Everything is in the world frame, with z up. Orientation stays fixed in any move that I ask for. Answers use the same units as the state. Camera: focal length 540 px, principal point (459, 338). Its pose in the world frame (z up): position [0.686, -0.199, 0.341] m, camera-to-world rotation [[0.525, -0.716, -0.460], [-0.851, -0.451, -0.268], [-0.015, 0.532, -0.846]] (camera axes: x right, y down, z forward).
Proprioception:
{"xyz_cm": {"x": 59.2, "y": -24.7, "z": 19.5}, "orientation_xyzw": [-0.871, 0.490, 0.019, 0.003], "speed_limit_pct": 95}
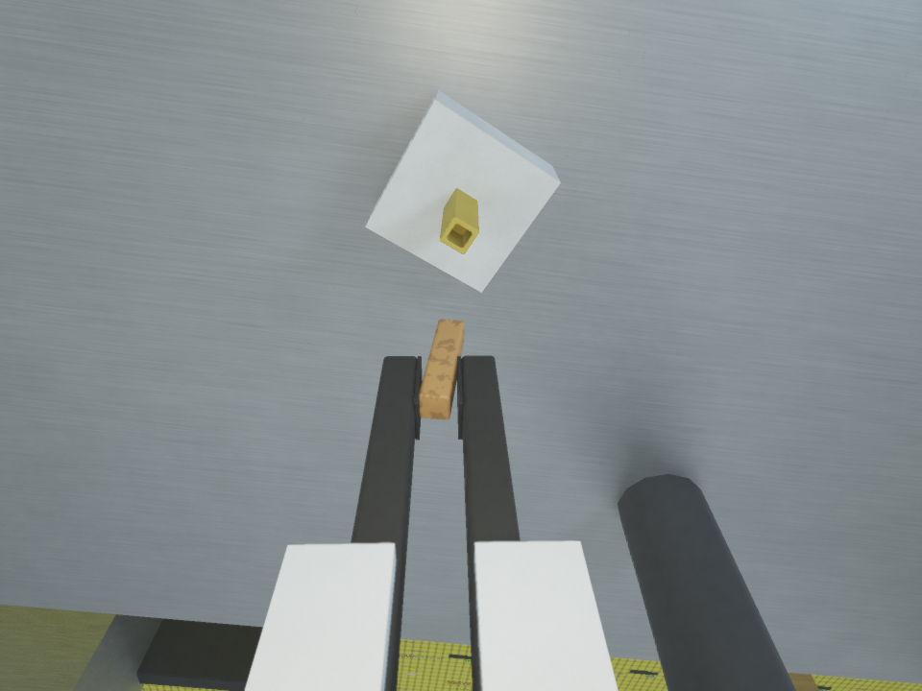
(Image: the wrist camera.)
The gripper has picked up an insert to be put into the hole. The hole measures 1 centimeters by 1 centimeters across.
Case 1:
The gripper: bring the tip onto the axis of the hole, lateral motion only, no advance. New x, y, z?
{"x": 59.4, "y": -24.7, "z": 19.5}
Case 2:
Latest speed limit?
95%
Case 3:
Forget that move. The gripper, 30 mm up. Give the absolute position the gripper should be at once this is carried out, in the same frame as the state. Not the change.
{"x": 59.2, "y": -24.7, "z": 22.5}
